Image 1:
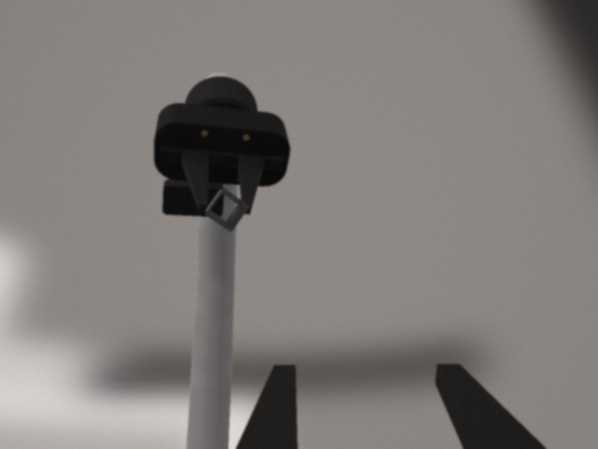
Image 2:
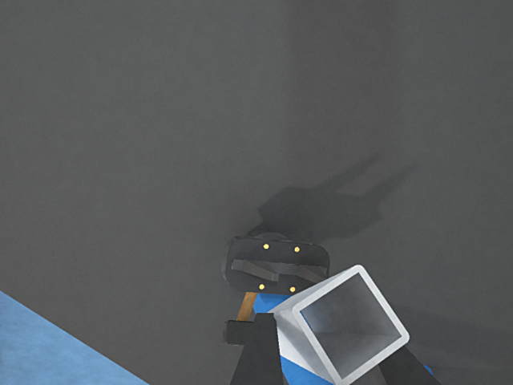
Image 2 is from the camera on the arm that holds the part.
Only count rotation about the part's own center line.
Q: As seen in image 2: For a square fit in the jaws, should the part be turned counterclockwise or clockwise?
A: clockwise

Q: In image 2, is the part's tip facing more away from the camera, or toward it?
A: away

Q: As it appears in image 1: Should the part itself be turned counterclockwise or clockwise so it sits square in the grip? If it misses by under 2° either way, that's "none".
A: counterclockwise
